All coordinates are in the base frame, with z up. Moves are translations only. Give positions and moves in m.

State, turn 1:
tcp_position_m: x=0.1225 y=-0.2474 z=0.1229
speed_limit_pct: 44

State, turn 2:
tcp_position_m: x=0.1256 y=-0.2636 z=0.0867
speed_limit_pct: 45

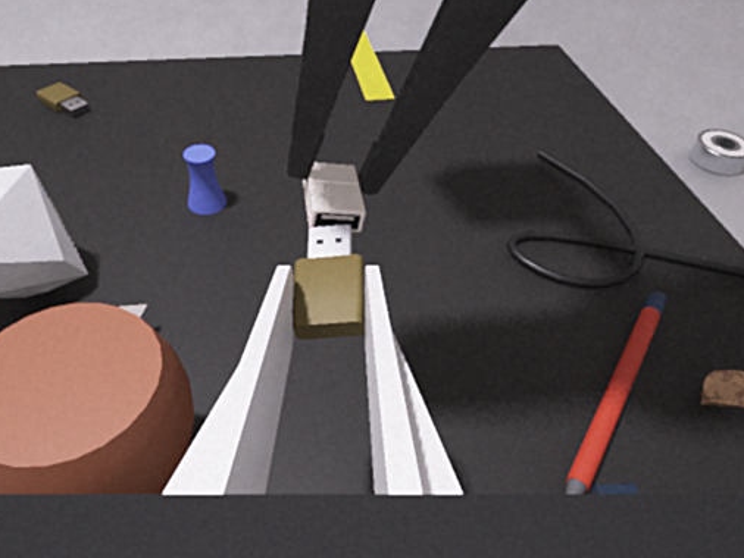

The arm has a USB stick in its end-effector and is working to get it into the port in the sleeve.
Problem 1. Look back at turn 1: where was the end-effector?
x=0.1225 y=-0.2474 z=0.1229
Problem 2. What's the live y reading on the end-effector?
-0.2636 m
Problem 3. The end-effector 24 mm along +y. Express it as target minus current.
x=0.0000 y=0.0240 z=0.0000
